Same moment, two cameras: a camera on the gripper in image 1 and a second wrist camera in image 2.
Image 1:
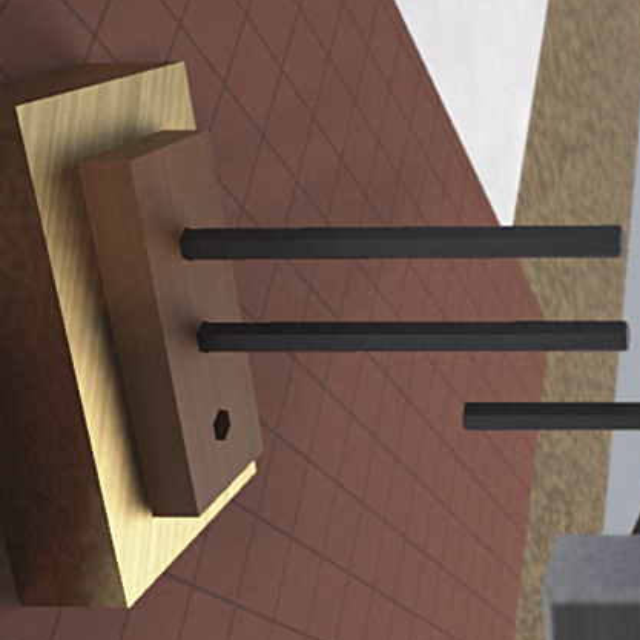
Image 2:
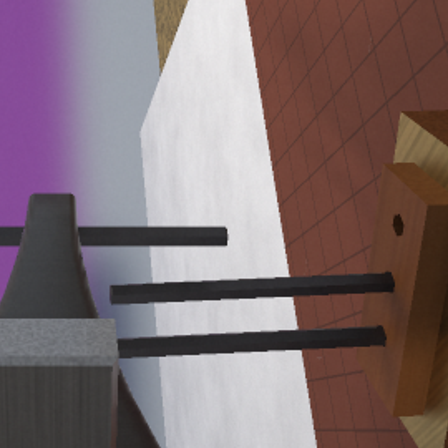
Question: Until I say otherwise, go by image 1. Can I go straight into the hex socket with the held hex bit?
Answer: No. Tilt the held hex bit's rear end 3° towards the camera, pivoting on its tip. Move the held hex bit 1.5 mm down in the image. Then push it straight in.
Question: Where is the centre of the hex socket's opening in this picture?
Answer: (221, 425)
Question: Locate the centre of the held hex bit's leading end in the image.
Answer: (465, 416)
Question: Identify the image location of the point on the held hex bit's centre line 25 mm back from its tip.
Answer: (622, 416)
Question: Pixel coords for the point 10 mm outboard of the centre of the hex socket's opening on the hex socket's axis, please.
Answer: (282, 425)
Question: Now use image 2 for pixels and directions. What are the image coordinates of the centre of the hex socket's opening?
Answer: (398, 225)
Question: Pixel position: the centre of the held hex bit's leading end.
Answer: (226, 236)
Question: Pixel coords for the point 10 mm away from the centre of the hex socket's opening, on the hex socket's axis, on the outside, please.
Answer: (355, 227)
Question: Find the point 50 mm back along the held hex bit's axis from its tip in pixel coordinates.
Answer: (8, 236)
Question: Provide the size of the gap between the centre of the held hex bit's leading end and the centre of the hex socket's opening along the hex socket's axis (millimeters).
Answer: 39.8 mm
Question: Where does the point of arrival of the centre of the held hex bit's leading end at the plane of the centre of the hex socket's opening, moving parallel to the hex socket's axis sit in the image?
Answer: (396, 229)
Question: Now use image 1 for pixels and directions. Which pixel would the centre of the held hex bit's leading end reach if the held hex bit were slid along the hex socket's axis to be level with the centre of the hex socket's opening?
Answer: (222, 415)
